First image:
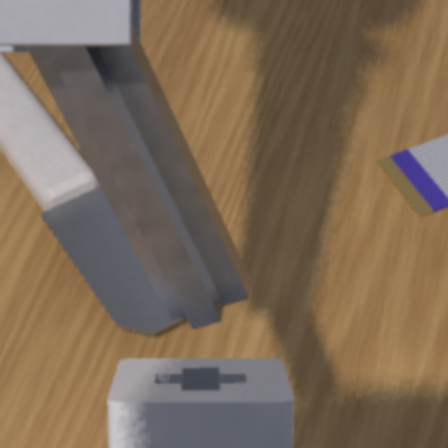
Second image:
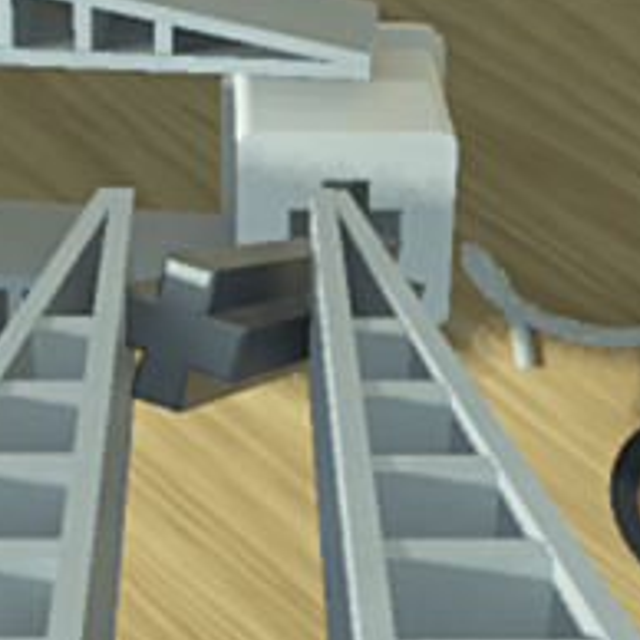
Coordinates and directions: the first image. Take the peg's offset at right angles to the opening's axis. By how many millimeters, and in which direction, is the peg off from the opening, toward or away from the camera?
1.8 mm away from the camera
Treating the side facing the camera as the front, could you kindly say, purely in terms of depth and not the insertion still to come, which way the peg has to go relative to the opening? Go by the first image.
Toward the front
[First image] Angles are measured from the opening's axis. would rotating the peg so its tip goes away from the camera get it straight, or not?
no
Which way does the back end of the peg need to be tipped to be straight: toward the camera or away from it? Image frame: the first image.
The back end needs to be tipped away from the camera.
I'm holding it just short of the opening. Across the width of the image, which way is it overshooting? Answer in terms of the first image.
To the right.
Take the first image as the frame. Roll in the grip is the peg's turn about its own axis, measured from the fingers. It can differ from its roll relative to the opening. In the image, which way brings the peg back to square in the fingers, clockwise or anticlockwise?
anticlockwise
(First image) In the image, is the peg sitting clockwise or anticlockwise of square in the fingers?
clockwise
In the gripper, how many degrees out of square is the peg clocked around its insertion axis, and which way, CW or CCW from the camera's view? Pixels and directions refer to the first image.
16° CW
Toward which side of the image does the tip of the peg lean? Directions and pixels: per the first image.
Right
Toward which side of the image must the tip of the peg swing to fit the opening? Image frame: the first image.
Left
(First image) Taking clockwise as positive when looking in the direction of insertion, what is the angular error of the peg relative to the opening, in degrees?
12°
